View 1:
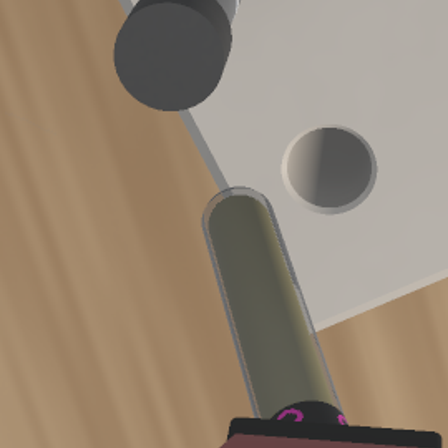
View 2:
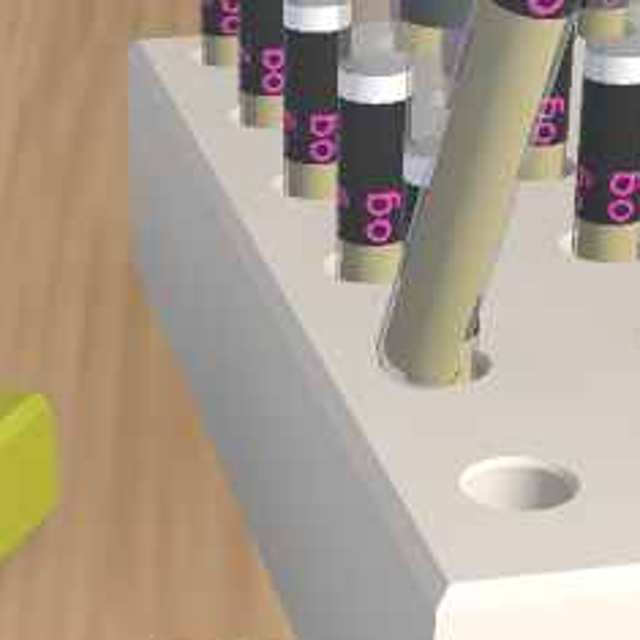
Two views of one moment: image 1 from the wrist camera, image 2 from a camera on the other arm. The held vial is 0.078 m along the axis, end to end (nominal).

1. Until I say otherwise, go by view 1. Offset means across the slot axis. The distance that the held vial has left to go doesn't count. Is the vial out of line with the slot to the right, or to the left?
left
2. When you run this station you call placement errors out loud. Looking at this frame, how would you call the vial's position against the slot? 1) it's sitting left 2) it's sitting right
1
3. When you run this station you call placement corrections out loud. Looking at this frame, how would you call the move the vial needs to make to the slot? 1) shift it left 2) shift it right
2
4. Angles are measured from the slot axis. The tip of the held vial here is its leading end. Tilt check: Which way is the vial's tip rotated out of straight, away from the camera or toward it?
The tip is rotated 9° toward the camera.
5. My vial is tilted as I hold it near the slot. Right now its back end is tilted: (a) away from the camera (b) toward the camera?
a
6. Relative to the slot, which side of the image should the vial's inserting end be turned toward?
Right
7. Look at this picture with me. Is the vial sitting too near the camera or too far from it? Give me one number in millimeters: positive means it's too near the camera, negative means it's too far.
-3.1 mm
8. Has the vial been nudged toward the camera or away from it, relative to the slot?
Away from it
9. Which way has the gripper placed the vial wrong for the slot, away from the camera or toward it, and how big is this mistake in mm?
Away from the camera, 3.1 mm.
